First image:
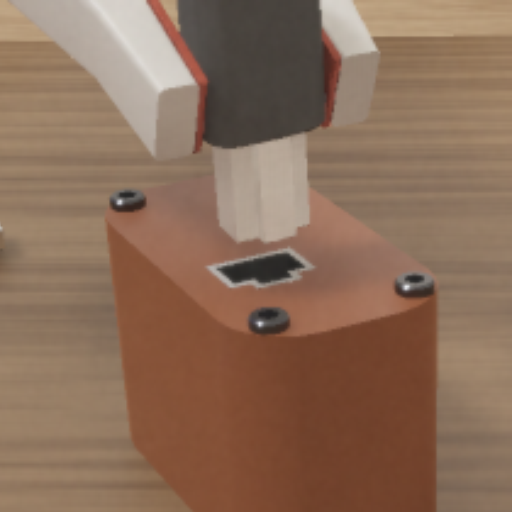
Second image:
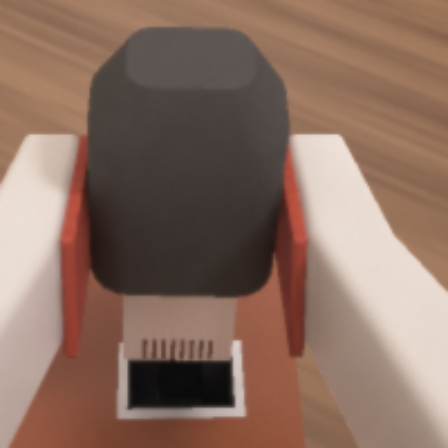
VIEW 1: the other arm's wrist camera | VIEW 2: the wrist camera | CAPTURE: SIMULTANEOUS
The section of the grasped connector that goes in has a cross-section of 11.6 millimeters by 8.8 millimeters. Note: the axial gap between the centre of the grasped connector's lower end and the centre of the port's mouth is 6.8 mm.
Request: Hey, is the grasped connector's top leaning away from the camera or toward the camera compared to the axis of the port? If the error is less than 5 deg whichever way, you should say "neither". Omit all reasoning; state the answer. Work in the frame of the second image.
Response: neither

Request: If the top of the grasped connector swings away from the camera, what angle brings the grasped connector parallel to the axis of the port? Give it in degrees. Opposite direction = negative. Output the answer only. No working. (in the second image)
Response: -3

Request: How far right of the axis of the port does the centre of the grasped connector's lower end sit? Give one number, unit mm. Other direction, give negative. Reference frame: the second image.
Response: -0.4

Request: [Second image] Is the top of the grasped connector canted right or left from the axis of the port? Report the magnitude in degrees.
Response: 2 deg right

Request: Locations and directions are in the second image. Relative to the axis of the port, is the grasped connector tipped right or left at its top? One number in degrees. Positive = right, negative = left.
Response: 2

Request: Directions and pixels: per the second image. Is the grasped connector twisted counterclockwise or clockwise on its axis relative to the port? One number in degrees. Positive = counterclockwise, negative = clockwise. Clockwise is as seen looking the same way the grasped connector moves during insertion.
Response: -1

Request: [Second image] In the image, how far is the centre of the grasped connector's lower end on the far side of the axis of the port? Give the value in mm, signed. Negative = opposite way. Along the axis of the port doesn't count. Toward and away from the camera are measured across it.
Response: 1.4

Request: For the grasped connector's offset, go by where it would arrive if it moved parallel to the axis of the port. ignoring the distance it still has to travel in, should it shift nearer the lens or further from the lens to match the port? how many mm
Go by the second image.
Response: nearer the lens, 1.4 mm
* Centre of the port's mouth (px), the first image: (260, 267)
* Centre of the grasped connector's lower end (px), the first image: (264, 226)
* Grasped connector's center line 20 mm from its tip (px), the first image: (255, 89)
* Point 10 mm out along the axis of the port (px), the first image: (257, 202)
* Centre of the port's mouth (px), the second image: (180, 378)
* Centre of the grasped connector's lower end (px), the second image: (177, 333)
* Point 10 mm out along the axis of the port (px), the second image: (180, 329)
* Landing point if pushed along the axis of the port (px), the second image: (177, 366)
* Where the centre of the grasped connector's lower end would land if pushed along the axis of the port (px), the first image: (267, 270)
